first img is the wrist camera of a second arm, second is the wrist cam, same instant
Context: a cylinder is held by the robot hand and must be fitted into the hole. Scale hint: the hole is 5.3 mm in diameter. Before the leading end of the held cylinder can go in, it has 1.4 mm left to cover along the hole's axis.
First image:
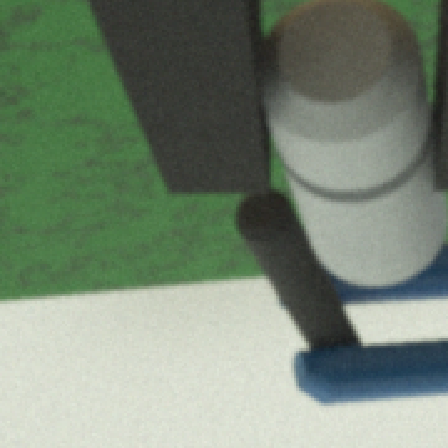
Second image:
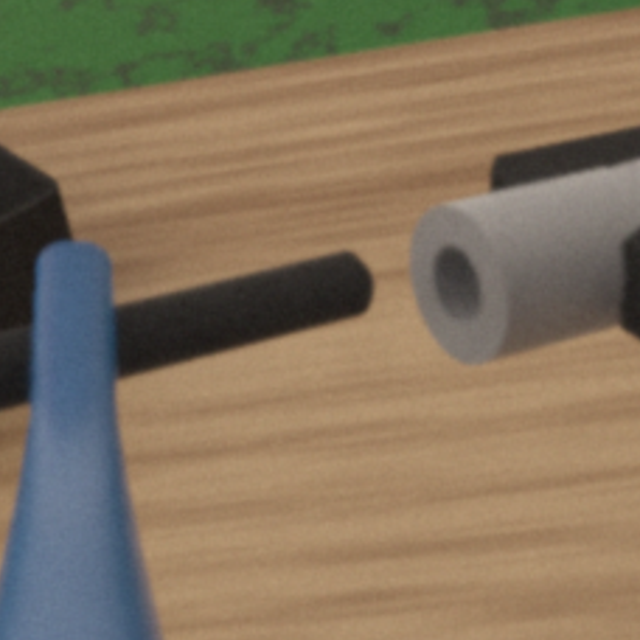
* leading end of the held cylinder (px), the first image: (260, 210)
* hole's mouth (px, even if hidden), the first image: (377, 221)
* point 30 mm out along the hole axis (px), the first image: (413, 361)
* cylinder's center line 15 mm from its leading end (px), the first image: (305, 289)
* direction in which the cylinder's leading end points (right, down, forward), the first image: [-0.20, -0.29, -0.94]
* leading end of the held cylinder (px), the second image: (361, 280)
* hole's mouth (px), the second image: (456, 285)
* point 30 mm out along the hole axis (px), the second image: (40, 388)
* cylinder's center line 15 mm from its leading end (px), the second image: (182, 326)
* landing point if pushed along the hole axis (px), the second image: (377, 277)
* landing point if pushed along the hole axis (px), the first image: (257, 202)

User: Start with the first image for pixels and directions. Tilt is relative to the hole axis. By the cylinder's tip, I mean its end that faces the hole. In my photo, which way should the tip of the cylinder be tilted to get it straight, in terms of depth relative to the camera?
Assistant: Toward the camera

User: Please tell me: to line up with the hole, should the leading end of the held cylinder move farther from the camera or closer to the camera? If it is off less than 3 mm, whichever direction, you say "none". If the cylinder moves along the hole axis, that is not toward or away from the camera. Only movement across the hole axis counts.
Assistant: closer

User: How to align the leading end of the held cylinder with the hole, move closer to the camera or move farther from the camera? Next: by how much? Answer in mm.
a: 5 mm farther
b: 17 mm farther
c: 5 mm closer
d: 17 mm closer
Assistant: c

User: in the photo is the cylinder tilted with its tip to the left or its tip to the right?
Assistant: left

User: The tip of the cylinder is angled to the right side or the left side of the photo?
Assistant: It is angled to the left side.

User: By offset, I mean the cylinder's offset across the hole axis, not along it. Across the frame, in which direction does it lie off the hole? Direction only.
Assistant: left

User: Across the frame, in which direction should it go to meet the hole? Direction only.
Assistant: right

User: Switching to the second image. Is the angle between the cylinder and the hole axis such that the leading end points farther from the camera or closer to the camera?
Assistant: farther
